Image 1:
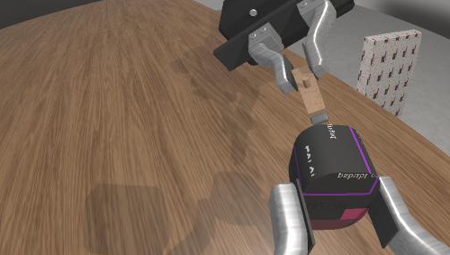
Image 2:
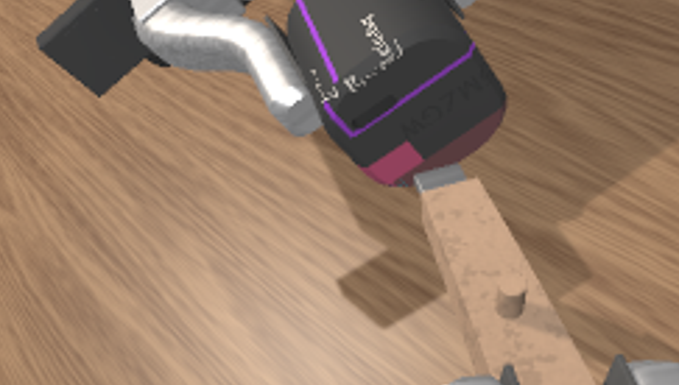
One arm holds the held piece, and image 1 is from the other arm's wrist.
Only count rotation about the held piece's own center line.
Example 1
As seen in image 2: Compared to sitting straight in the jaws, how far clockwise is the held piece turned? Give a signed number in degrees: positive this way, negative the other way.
-12
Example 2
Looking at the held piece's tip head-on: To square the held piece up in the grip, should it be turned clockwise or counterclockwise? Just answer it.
Counterclockwise
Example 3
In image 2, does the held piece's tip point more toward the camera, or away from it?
Away
